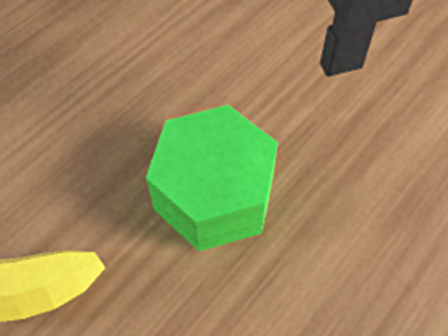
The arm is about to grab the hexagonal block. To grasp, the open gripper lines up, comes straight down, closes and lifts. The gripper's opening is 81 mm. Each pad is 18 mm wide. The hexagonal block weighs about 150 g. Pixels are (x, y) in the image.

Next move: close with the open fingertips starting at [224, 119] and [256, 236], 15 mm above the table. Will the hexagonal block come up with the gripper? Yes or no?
Yes
